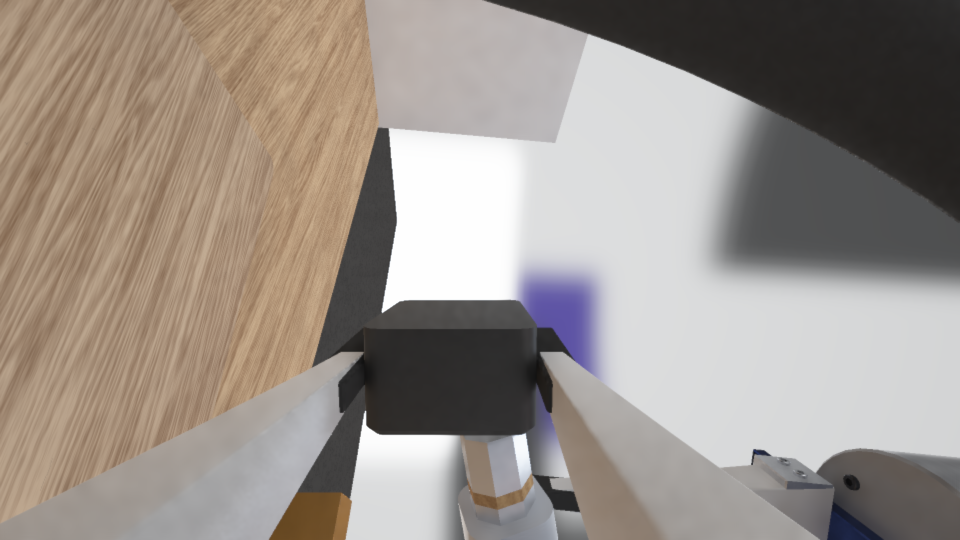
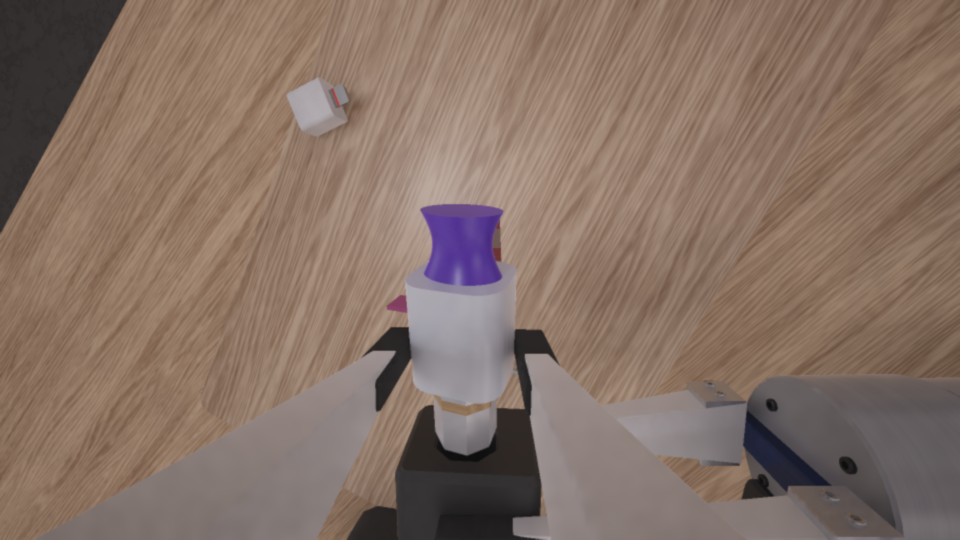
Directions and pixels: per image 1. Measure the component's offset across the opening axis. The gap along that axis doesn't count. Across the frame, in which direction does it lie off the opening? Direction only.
right
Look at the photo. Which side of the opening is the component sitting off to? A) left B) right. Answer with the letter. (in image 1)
B
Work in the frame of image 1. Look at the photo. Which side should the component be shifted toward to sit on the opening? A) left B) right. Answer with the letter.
A
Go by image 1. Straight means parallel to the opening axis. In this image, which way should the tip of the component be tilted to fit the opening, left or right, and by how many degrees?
Right, 9 degrees
